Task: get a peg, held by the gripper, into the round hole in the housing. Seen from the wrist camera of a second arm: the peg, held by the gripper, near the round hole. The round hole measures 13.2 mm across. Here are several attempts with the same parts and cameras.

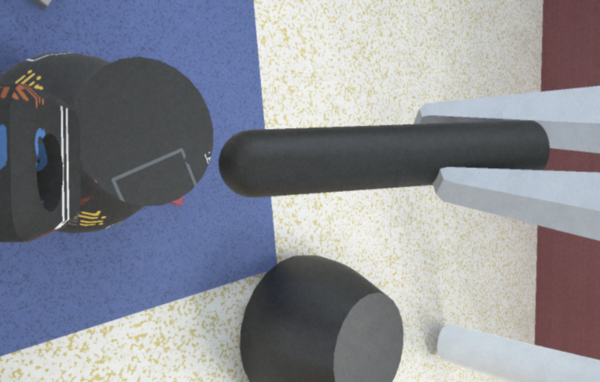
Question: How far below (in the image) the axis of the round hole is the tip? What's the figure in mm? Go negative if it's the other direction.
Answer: -1.6
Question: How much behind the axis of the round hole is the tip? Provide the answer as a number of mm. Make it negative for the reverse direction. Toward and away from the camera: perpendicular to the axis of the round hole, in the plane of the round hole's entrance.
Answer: 1.4
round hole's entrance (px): [51, 172]

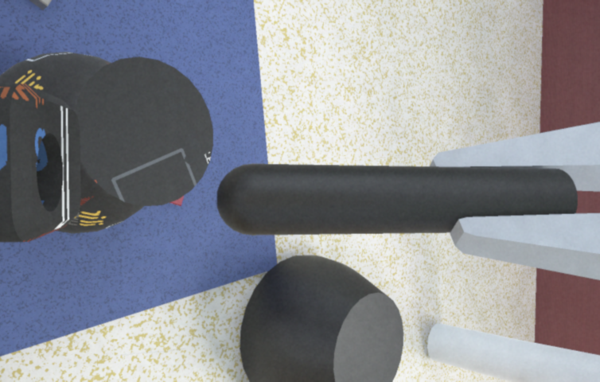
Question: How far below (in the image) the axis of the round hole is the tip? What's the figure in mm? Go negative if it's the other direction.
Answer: 4.4
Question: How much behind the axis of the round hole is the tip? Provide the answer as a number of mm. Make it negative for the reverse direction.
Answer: -2.4
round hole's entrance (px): [51, 172]

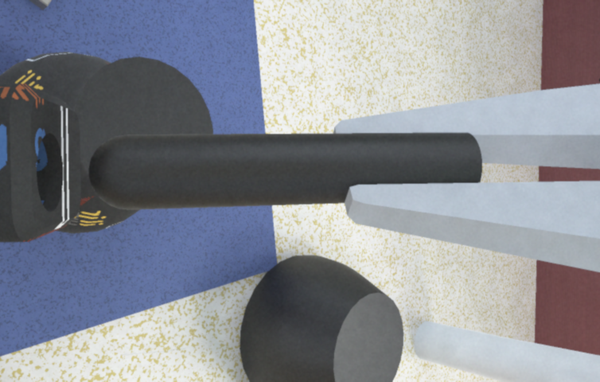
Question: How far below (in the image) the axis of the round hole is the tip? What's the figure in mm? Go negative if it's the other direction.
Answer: 0.0
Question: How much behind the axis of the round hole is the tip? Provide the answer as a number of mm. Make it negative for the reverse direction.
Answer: -2.2
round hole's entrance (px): [51, 172]

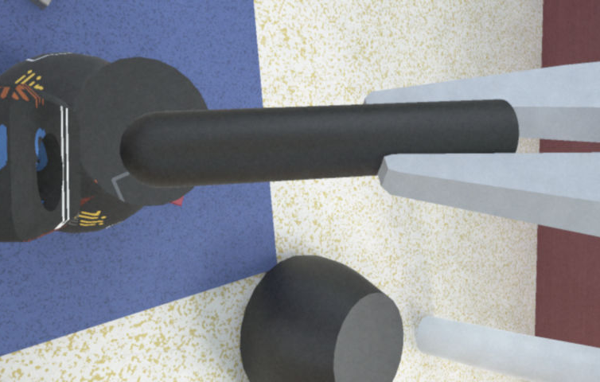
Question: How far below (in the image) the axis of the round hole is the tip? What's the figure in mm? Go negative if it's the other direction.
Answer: -3.6
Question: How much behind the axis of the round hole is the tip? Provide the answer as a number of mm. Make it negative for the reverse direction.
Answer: -4.0
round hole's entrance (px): [51, 172]

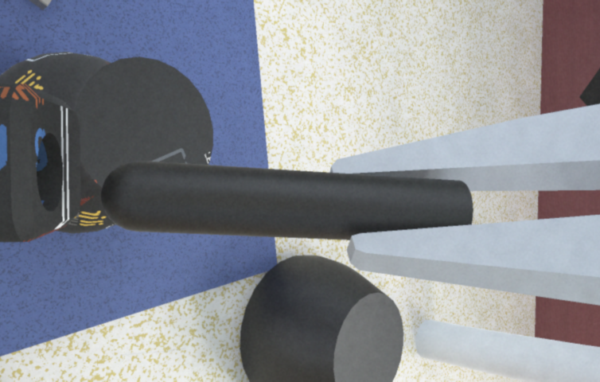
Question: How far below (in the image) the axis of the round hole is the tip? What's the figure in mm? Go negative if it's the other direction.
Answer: 3.7
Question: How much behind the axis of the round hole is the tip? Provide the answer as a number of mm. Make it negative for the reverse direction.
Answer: 2.4
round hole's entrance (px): [51, 172]

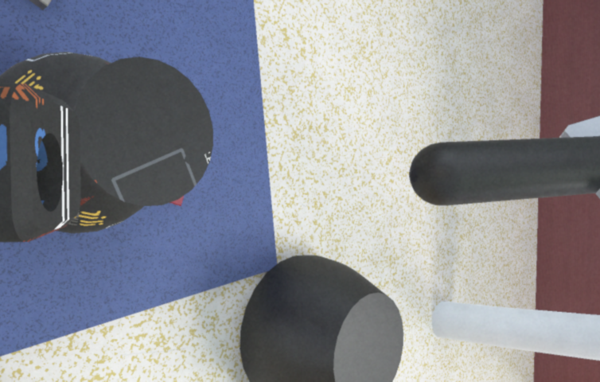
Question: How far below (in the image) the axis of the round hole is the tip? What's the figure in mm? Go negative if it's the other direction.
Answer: -0.2
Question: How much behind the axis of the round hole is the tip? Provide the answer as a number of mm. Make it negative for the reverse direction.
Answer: 0.2
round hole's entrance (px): [51, 172]
